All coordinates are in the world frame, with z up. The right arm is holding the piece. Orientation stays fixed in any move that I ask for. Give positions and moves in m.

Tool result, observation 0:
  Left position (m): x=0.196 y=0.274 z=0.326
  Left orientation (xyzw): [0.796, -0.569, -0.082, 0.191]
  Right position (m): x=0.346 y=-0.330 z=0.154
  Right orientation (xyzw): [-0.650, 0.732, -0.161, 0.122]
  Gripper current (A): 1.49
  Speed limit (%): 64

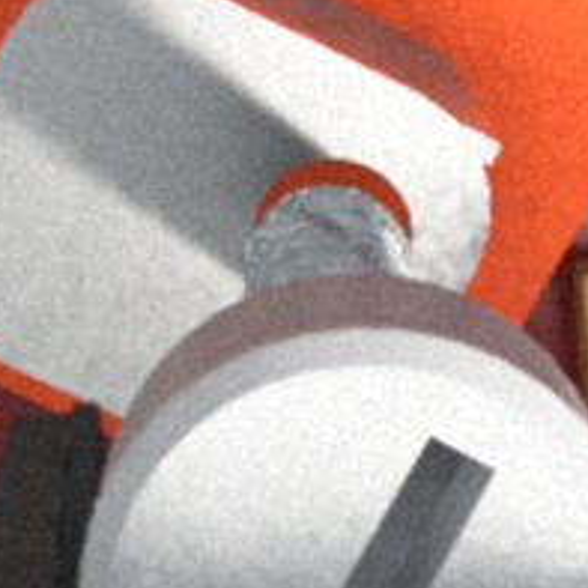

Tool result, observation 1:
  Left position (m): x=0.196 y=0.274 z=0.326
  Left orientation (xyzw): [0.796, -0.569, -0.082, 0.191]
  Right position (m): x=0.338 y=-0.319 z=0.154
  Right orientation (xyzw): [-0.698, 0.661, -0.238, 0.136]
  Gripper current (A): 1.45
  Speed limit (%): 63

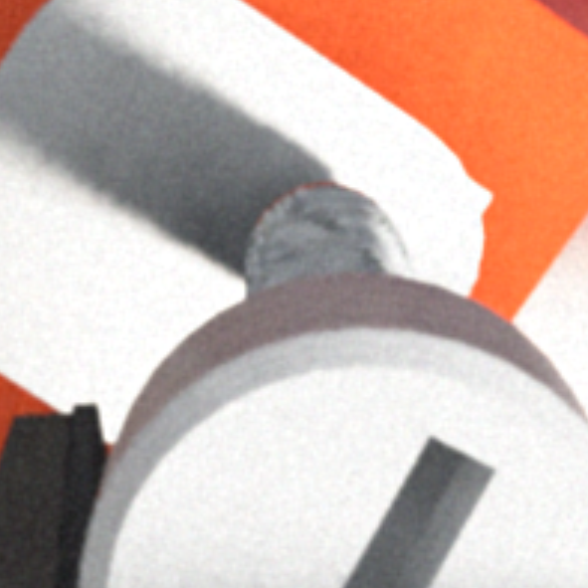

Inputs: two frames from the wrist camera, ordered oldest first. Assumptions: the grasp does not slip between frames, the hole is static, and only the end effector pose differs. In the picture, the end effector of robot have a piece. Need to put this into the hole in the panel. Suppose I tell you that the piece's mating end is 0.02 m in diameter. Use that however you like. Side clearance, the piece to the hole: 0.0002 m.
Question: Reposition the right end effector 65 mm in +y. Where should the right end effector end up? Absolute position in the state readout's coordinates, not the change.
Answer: x=0.338 y=-0.254 z=0.154
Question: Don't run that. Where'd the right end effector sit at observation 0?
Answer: x=0.346 y=-0.330 z=0.154
